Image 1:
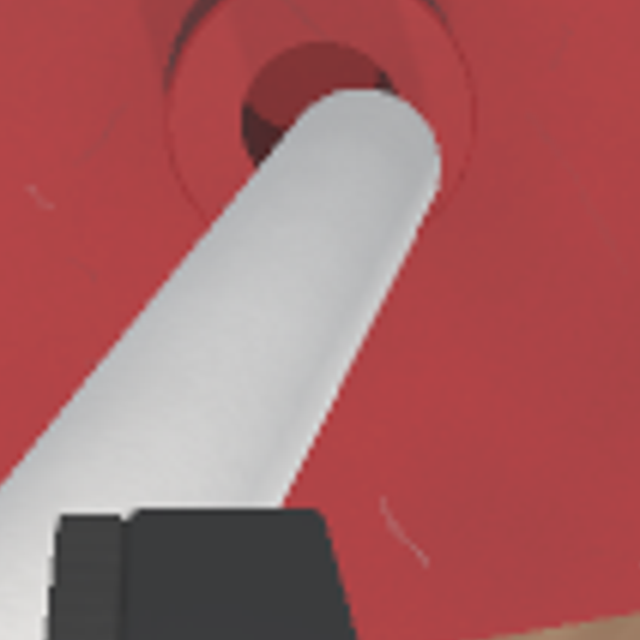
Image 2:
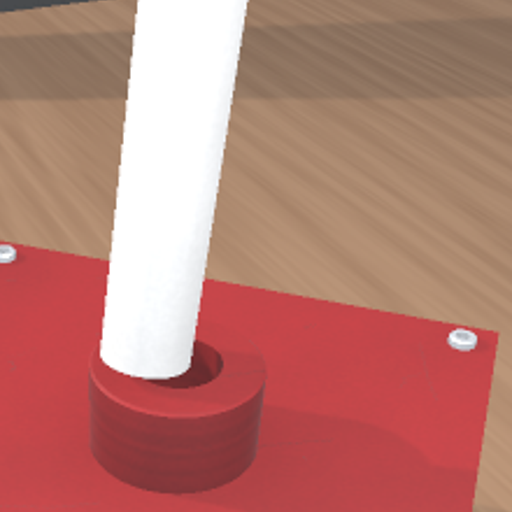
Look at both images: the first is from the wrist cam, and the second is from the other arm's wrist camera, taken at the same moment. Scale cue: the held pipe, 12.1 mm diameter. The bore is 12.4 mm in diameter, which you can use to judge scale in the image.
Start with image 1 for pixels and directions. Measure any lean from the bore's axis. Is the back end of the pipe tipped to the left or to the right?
left
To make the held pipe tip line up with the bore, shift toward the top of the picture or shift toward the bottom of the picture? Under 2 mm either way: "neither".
up
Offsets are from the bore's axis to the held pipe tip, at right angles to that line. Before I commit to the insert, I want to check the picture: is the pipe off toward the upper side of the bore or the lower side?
It's off toward the lower side in the picture.
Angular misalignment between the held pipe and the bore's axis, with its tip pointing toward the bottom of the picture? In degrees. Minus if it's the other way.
0.3
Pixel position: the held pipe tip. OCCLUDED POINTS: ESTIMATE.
(361, 166)
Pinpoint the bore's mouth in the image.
(321, 121)
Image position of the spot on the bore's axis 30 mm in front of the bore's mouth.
(340, 206)
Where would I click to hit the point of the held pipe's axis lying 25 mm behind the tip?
(315, 237)
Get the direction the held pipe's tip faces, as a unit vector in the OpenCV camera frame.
[0.18, -0.31, 0.93]
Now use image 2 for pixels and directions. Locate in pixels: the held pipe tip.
(145, 358)
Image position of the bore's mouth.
(177, 361)
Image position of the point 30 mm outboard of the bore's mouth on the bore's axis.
(189, 146)
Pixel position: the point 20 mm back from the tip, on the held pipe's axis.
(164, 211)
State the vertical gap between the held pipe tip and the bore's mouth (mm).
1.3
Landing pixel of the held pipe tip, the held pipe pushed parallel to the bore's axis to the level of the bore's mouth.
(145, 365)
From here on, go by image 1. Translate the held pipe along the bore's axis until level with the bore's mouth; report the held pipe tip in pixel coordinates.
(360, 162)
